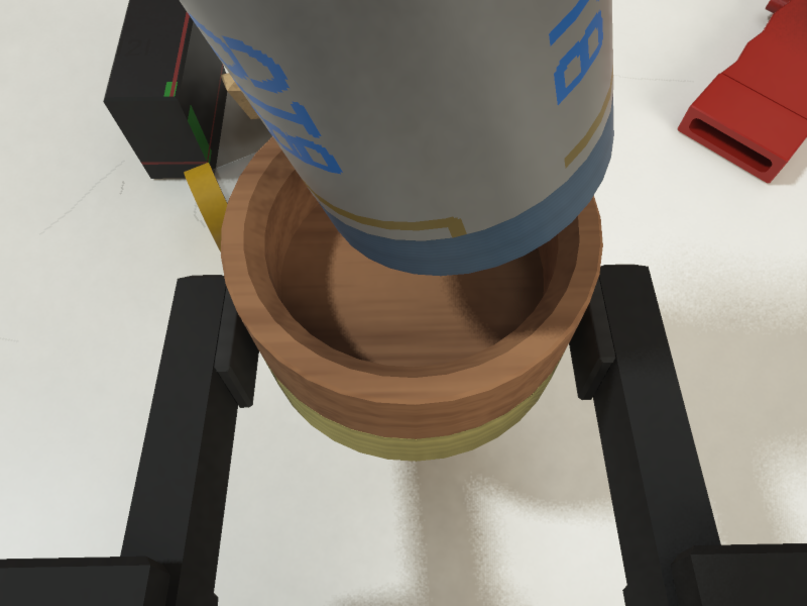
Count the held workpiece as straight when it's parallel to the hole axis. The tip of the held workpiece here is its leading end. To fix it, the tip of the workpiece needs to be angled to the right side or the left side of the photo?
It needs to be angled to the left side.
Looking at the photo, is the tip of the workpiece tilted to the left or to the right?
To the right.
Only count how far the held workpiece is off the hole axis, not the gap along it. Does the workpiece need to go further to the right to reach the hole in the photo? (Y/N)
N
